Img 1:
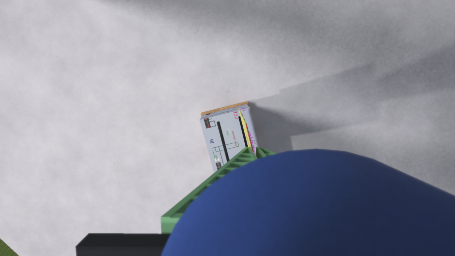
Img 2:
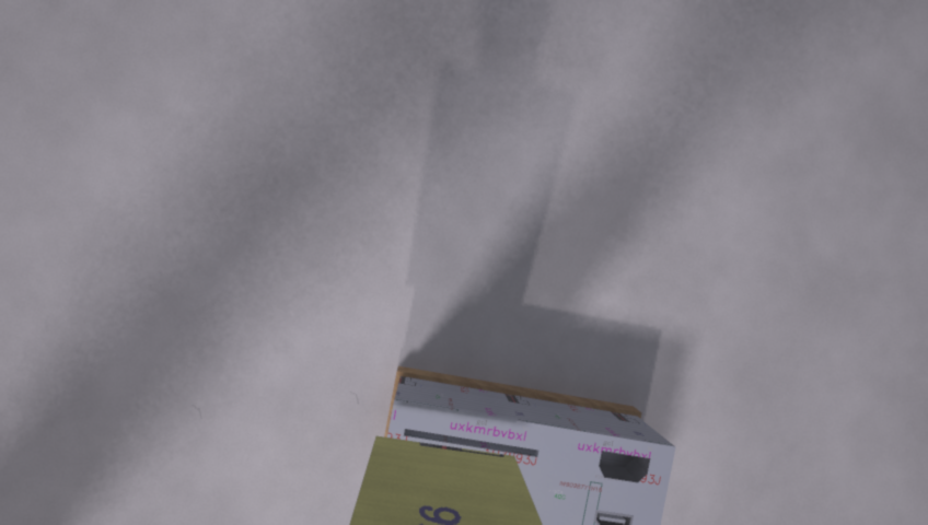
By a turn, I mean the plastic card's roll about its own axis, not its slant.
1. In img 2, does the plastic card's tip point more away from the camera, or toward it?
away

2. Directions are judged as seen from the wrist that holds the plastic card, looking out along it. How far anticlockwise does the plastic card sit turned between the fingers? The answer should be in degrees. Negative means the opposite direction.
15.0

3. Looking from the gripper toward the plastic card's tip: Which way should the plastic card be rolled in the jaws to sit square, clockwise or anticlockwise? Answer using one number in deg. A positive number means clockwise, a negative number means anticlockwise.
15.0
